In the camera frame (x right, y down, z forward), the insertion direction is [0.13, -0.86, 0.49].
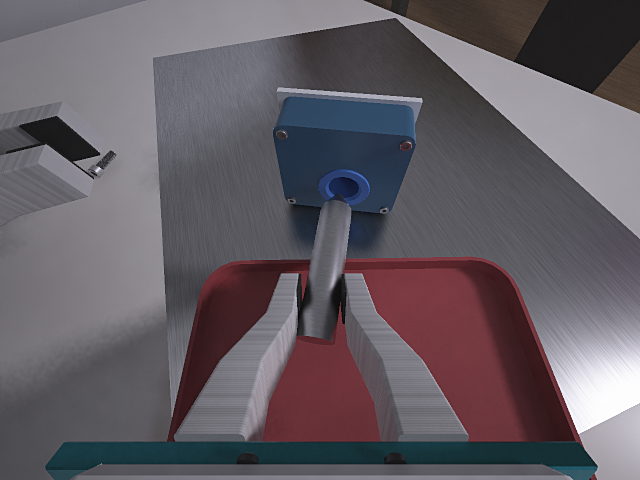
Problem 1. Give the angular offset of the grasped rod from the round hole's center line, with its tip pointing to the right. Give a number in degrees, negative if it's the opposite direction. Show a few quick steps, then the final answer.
Tip at (338, 195)
50 mm back along its center line: (327, 265)
If it were straight, that would be at (329, 265)
The difference has a component of 2.1 px to the left
At about 1.81 px/mm, that's 2.1 / 1.81 = 1.2 mm
Its tail end leans asin(1.2 / 50) = 1° that way, so its tip points to the right
Answer: 1

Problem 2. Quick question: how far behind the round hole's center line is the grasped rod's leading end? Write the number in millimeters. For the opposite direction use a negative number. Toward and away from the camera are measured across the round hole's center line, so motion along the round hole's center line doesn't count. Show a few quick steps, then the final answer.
Tip at (338, 195), round hole at (343, 189)
Gap along the axis ≈ 10.0 mm
Pushed straight in, it lands at (340, 184)
Its miss has a component of 5.4 px toward the viewer
Scale that way ≈ 1.02 px/mm
Offset = 5.4 / 1.02 = 5.3 mm
Answer: -5.3

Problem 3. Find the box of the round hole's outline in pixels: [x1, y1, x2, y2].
[328, 179, 358, 199]

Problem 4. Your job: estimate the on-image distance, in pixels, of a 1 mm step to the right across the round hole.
1.5

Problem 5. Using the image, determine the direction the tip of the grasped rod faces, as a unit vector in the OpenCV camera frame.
[0.16, -0.86, 0.49]

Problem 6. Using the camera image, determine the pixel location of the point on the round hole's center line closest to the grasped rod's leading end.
(342, 201)

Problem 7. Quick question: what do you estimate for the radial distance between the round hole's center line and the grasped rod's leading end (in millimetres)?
5.9
